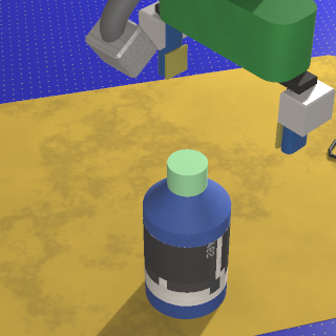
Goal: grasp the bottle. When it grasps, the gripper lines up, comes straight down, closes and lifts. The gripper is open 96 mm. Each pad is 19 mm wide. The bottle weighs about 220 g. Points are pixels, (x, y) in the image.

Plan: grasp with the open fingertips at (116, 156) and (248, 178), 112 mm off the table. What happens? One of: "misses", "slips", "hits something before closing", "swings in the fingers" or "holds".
holds
